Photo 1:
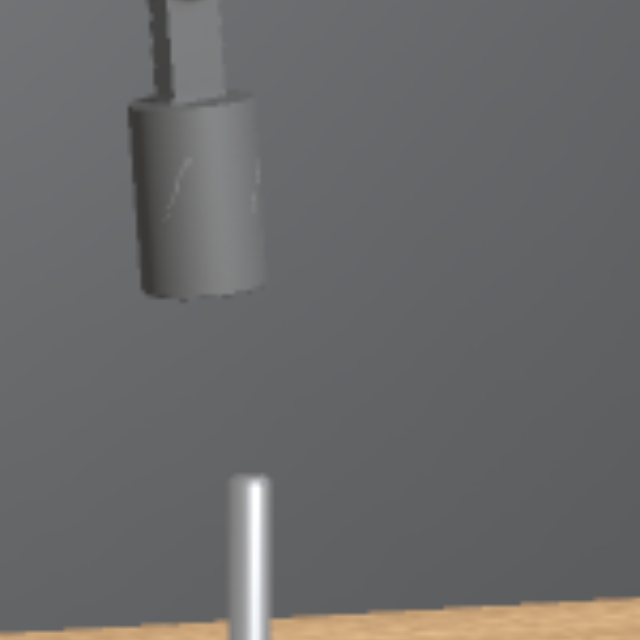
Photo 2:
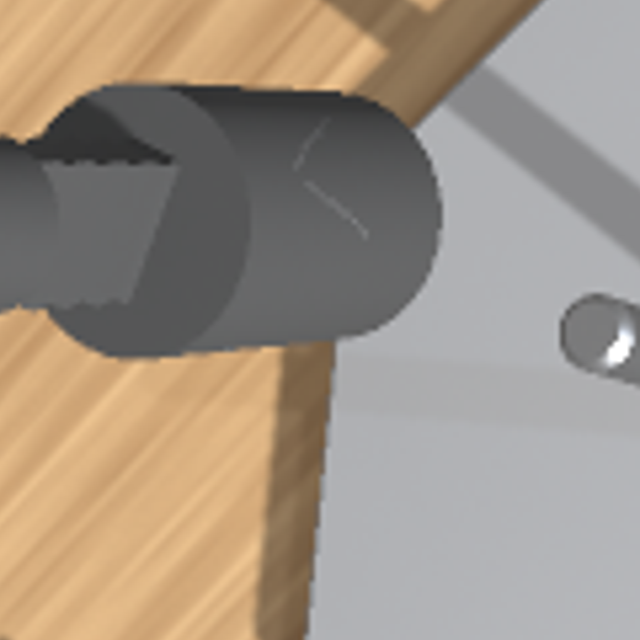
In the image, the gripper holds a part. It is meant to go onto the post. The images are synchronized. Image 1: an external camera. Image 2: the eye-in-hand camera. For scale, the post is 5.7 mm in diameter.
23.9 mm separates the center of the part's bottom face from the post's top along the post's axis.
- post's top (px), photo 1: [249, 475]
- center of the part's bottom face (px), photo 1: [204, 287]
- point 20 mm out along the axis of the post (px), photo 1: [249, 319]
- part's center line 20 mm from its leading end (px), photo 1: [193, 135]
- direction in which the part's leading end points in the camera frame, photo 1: [0.08, 0.97, 0.23]
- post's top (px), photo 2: [591, 331]
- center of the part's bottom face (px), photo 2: [332, 215]
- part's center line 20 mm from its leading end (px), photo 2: [172, 220]
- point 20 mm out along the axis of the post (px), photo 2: [469, 293]
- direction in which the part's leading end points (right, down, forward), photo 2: [0.54, -0.03, 0.84]
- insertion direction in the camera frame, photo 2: [0.54, 0.14, 0.83]
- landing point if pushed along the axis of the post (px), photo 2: [488, 268]
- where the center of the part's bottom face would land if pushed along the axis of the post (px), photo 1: [204, 469]

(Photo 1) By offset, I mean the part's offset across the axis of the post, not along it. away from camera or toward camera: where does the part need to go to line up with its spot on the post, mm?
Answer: toward camera, 7.5 mm

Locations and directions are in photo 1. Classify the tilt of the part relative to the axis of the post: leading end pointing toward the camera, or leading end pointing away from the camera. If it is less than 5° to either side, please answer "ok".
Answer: away

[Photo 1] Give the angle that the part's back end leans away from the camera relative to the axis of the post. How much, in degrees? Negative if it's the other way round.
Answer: -9

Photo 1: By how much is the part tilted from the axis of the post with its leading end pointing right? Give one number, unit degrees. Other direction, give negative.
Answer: 4

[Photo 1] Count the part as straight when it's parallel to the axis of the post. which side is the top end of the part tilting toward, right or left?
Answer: left
